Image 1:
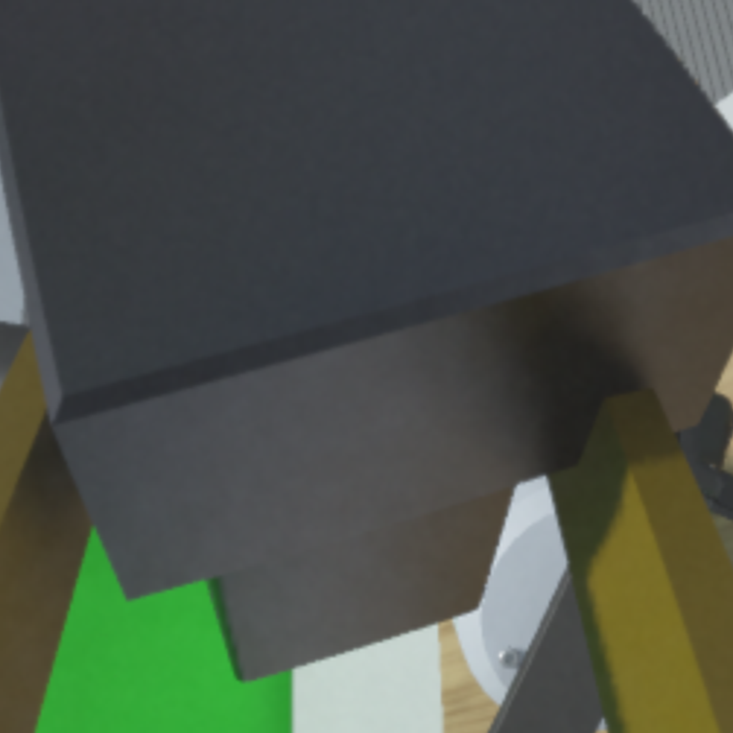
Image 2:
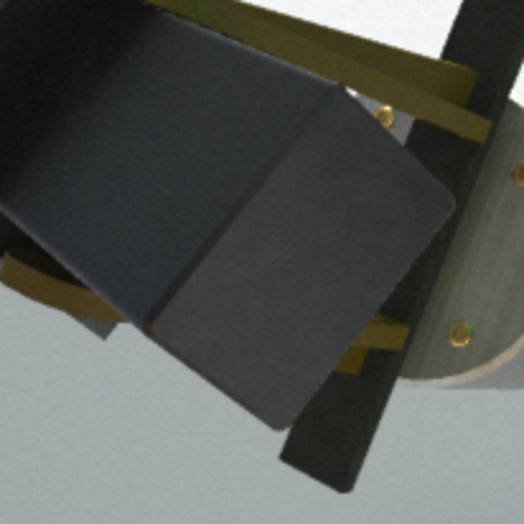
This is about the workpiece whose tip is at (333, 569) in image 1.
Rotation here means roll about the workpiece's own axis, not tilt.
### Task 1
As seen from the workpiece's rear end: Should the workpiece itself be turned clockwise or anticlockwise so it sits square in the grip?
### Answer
clockwise

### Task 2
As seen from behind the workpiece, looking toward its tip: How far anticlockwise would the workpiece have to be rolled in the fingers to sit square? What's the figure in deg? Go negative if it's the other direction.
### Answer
-19
